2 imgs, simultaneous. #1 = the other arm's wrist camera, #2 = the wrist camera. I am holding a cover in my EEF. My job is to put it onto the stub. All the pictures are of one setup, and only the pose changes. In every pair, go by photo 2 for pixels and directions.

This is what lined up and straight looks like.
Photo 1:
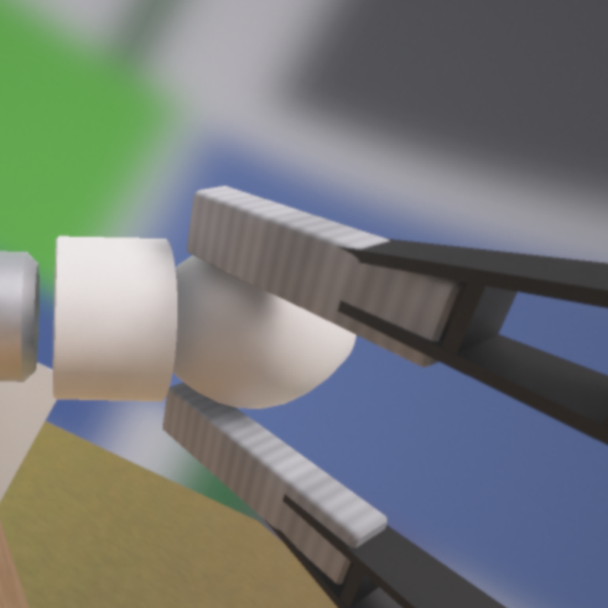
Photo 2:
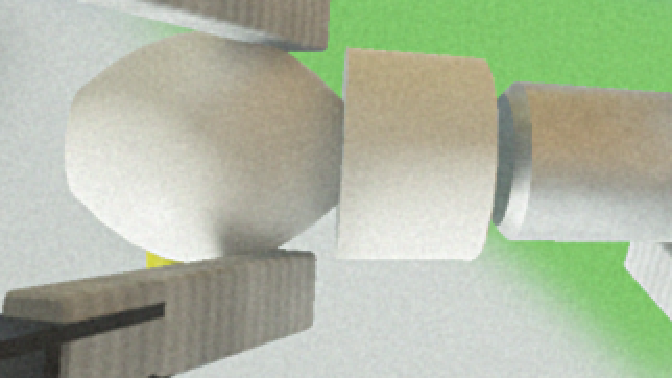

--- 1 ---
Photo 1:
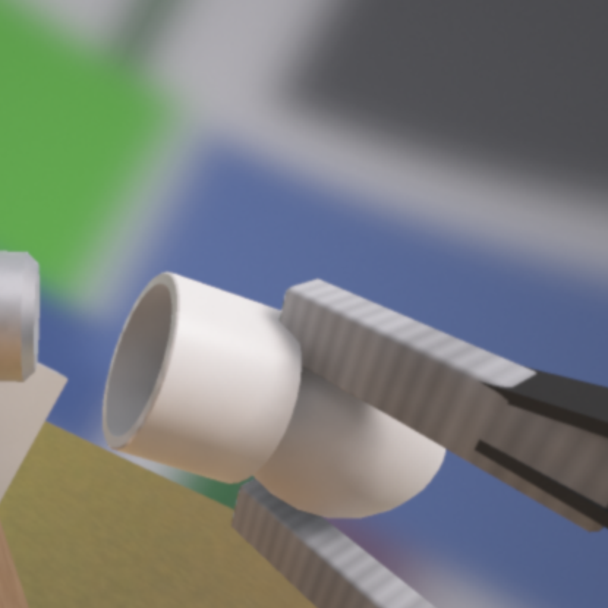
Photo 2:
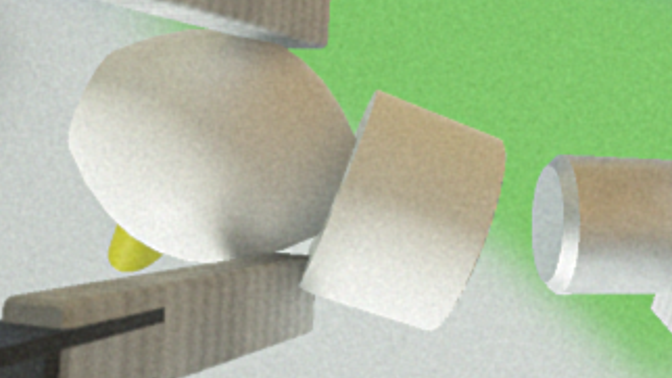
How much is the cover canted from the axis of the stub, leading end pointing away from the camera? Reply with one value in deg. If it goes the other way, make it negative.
2.1

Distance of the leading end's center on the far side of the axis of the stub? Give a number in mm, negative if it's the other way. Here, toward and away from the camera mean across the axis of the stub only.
-14.0

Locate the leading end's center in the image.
[464, 232]
